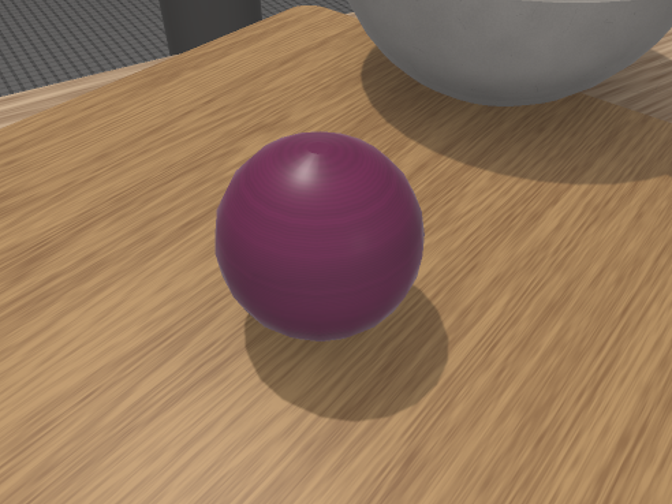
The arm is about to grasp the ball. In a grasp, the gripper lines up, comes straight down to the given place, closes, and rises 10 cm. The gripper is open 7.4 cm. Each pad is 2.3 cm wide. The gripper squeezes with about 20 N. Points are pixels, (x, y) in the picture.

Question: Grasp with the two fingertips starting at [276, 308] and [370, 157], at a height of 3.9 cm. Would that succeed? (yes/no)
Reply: yes
